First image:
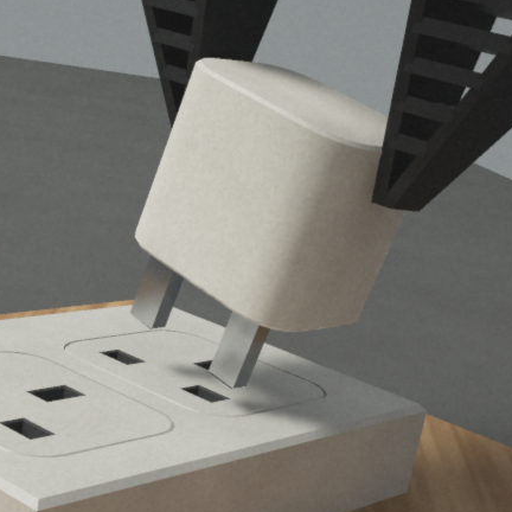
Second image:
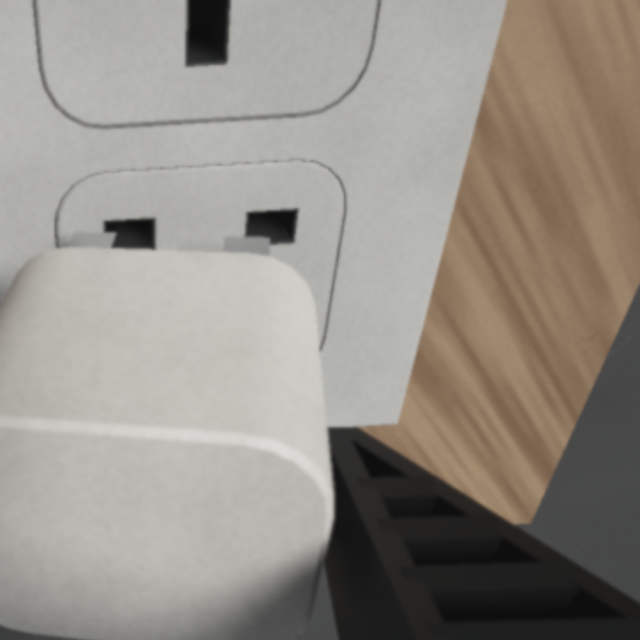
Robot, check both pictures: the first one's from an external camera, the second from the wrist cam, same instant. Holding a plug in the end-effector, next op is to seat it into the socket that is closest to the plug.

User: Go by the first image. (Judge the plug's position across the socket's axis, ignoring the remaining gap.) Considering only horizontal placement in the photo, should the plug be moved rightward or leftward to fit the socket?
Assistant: It should be moved leftward.

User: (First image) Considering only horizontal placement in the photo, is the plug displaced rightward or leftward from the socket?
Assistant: It's displaced rightward.

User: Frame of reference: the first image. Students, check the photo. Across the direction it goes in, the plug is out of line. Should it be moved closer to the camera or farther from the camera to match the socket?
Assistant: Farther

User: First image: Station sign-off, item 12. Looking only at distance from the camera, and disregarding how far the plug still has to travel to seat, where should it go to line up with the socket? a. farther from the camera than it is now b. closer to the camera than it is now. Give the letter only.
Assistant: a

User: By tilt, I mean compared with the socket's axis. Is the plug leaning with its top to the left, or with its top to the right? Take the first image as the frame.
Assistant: Top to the right

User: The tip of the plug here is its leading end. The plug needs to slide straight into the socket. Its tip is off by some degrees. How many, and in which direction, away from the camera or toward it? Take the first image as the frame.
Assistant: 7 degrees, away from the camera.

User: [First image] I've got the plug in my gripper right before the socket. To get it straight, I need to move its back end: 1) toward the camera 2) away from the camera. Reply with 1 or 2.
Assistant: 2

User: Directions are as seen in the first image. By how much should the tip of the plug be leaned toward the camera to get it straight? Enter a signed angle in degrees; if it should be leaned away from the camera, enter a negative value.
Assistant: 7°
